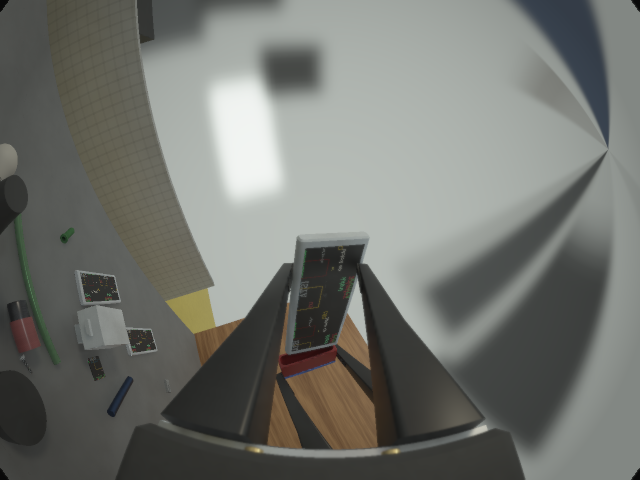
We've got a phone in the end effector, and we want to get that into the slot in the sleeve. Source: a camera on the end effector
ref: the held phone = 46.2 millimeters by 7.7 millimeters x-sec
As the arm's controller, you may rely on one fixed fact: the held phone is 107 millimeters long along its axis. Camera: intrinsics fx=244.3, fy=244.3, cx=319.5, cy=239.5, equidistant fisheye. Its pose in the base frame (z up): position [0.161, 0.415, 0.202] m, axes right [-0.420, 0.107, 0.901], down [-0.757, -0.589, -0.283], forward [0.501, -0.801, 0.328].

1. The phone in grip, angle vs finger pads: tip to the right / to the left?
left
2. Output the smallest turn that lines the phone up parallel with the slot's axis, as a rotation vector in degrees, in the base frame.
[-10, 3, 2]
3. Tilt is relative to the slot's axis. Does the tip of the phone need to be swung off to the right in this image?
Yes.
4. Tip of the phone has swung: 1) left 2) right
1
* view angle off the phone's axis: 36.3 degrees
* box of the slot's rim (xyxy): [278, 340, 334, 366]
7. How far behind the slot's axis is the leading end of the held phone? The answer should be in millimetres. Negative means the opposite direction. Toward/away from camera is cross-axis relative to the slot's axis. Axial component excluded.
1.8
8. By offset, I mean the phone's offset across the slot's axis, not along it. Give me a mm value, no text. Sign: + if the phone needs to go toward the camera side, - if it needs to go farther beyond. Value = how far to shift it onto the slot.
1.8
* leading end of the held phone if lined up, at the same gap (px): (306, 348)
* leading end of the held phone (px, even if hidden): (311, 346)
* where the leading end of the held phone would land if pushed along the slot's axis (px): (311, 351)
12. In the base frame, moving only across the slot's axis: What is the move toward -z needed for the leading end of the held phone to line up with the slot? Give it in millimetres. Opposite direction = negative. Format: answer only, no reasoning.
4.6
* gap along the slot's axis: 8.1 mm
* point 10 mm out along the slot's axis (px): (306, 347)
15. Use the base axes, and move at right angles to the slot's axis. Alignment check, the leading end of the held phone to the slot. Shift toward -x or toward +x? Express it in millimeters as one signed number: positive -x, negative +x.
0.0
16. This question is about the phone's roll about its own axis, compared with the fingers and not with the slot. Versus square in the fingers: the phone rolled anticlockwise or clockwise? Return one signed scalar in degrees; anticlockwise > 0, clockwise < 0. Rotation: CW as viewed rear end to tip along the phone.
22.6
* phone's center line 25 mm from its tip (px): (315, 328)
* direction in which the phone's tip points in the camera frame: [-0.15, 0.86, 0.48]
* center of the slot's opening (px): (307, 353)
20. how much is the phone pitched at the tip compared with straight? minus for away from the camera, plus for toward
+5.8°
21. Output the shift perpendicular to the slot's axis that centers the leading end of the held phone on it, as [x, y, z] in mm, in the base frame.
[0.0, 0.3, -4.6]
